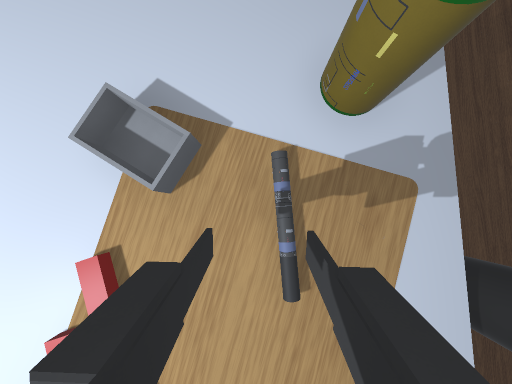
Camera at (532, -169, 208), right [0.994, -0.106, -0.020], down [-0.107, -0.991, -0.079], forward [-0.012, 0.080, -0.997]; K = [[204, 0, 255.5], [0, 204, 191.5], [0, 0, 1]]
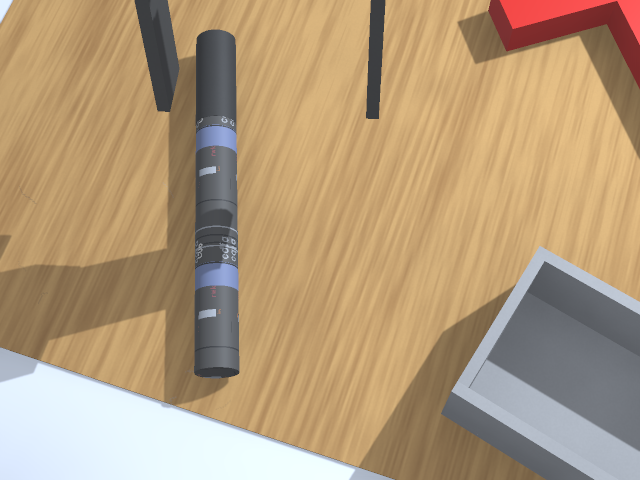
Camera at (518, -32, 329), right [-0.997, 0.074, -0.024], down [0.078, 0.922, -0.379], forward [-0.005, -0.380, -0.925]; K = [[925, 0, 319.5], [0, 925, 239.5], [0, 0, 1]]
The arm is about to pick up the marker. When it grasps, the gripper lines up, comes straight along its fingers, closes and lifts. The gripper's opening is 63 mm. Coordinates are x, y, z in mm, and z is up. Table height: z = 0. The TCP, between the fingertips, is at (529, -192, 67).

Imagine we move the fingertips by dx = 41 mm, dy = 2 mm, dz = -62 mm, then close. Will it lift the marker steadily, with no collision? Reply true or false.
true

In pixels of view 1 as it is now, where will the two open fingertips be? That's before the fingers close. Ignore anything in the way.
(268, 224) and (333, 226)

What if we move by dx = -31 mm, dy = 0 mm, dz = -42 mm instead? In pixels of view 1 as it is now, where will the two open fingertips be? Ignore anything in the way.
(189, 237) and (260, 239)

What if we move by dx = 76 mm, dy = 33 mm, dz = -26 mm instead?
(309, 186) and (387, 187)

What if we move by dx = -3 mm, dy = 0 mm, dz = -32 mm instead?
(218, 235) and (293, 237)

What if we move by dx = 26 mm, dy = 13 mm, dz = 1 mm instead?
(249, 219) and (342, 221)

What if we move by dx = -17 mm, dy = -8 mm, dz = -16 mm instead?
(197, 251) and (280, 253)

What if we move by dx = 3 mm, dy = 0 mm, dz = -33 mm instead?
(225, 235) and (300, 236)

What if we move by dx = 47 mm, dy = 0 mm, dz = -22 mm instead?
(279, 230) and (360, 232)

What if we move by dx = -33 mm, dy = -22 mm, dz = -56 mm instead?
(194, 259) and (261, 260)
